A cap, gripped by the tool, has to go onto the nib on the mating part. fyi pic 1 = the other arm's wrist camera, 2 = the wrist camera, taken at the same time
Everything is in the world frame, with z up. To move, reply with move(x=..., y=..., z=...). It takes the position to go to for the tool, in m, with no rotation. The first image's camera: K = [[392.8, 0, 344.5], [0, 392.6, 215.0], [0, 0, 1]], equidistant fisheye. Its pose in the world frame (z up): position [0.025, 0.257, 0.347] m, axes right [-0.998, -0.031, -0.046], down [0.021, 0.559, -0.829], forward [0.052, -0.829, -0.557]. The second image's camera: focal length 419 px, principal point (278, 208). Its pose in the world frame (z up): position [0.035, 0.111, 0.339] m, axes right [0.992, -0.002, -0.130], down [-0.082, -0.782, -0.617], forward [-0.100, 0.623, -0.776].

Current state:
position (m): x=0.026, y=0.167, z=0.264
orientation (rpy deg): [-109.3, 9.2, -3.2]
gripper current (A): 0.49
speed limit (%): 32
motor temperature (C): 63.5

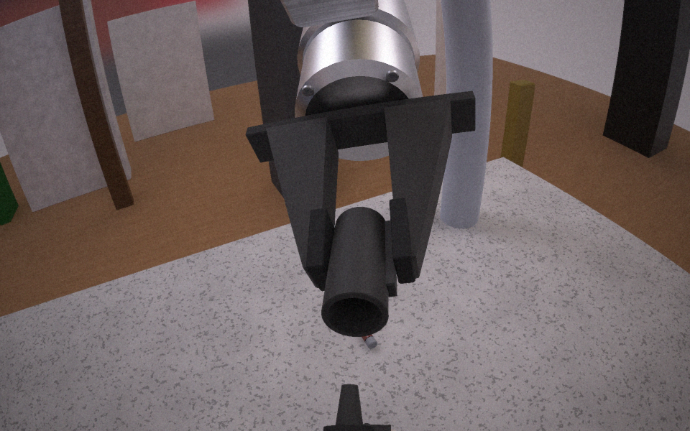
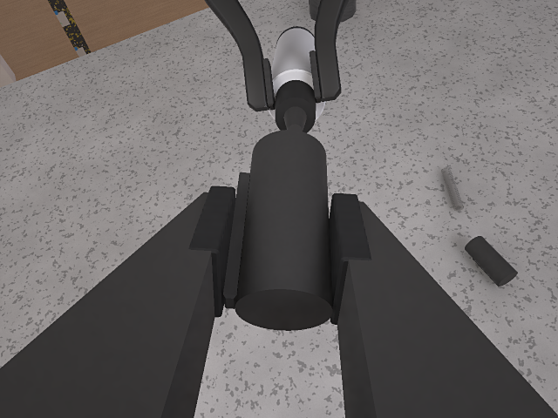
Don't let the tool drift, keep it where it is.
move(x=0.026, y=0.167, z=0.264)
